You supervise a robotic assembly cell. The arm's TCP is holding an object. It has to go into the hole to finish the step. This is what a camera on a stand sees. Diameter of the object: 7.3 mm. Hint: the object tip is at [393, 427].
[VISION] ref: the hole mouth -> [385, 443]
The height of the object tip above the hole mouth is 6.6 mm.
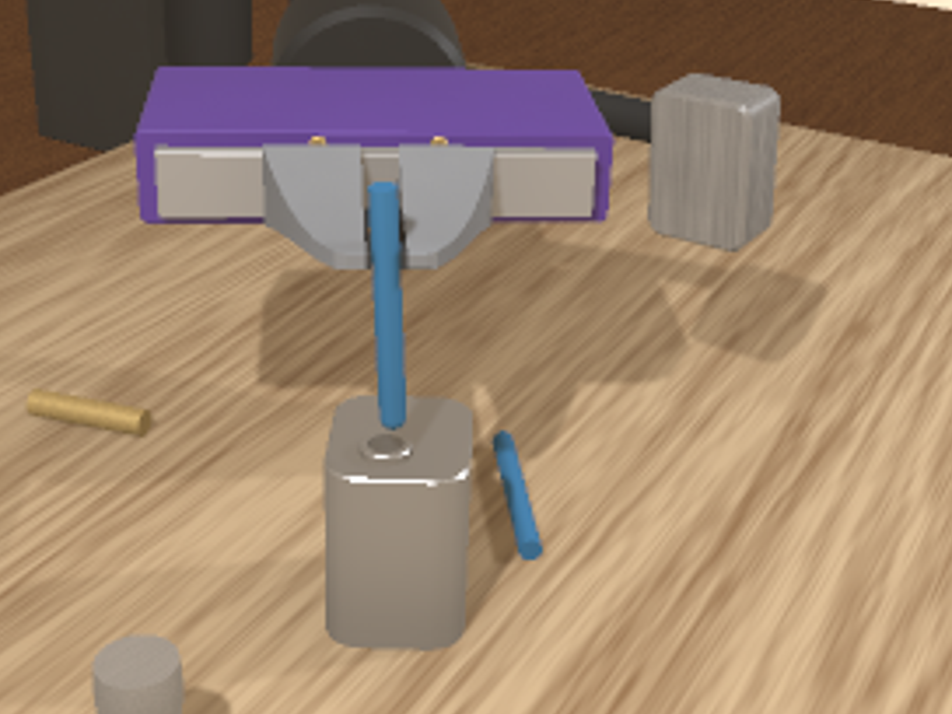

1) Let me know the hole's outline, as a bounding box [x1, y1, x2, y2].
[367, 434, 403, 452]
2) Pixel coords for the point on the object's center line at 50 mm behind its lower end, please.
[385, 255]
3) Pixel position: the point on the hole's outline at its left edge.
[367, 443]
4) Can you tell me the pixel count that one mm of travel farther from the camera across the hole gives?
1.9
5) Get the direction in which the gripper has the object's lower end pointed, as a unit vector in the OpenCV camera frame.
[0.00, 0.90, 0.43]
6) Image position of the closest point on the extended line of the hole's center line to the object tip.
[386, 422]
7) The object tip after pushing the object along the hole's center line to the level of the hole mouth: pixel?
[393, 449]
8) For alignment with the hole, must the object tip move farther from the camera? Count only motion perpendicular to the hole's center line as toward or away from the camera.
Yes
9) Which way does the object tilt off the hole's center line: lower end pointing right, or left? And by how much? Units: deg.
Right, 3°
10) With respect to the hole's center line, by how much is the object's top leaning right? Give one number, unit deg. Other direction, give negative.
-3
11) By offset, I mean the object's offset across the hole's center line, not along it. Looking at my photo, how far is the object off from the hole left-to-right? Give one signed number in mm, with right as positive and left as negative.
+2.0 mm
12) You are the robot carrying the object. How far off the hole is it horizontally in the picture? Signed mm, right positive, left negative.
+2.0 mm
